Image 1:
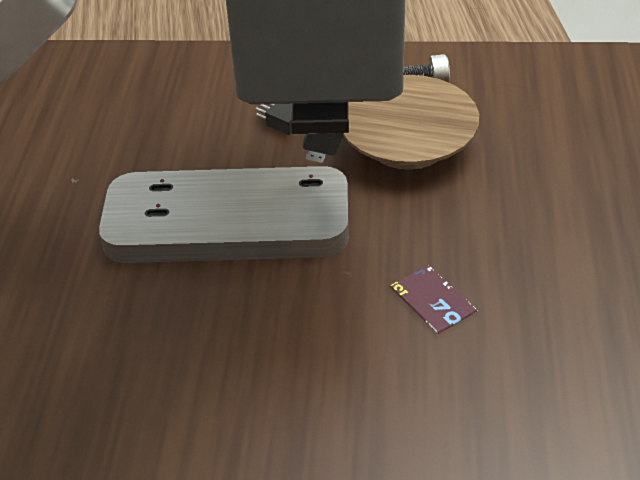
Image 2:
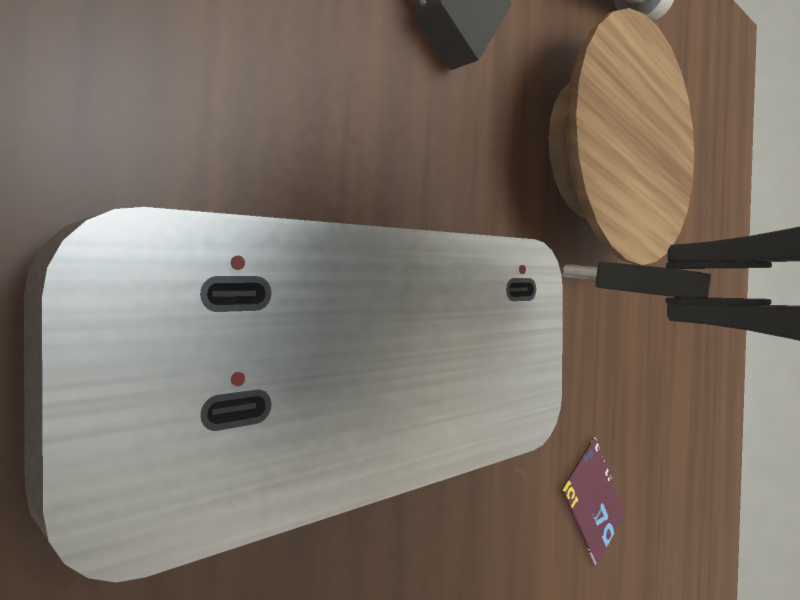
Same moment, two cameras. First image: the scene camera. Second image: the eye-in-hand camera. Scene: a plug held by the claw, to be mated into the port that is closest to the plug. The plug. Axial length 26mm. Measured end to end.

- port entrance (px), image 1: (310, 182)
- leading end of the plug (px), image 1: (314, 159)
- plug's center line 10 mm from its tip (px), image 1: (320, 144)
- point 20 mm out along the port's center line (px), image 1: (308, 147)
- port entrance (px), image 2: (521, 289)
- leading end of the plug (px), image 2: (567, 270)
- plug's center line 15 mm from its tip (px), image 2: (646, 278)
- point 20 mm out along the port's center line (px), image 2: (608, 291)
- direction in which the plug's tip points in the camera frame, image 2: [-0.87, -0.12, 0.48]
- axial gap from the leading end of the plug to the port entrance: 10 mm
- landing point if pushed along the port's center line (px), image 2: (526, 270)
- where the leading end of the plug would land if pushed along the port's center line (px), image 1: (315, 176)
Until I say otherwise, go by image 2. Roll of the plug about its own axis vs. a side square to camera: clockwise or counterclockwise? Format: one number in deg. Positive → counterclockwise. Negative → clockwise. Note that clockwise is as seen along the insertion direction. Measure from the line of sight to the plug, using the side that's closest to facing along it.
+1
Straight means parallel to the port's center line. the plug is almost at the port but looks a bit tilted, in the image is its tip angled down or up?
its tip is angled up.
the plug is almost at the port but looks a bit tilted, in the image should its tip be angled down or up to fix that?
its tip should be angled down.
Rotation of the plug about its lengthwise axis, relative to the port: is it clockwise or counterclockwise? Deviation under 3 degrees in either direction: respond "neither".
neither
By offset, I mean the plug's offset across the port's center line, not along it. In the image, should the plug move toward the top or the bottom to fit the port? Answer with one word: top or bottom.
bottom
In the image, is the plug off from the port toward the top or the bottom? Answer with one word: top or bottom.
top
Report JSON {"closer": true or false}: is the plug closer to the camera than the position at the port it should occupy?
{"closer": false}
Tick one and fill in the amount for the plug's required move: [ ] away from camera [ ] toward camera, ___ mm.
Toward camera, 2 mm
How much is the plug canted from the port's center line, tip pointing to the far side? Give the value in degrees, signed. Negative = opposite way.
-19
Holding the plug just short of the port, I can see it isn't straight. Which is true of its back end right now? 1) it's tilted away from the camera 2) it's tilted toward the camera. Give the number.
1
